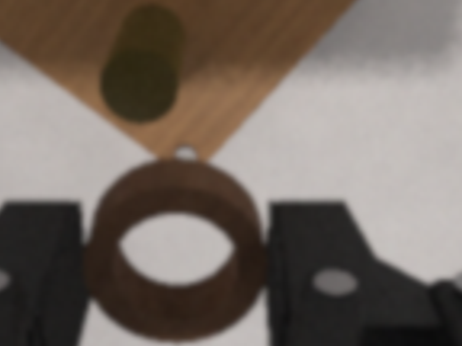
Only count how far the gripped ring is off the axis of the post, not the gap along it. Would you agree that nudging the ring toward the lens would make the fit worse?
No
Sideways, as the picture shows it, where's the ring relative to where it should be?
Too far right
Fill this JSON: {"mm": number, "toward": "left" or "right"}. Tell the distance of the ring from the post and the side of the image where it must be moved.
{"mm": 10, "toward": "left"}
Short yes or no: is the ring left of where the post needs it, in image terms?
No
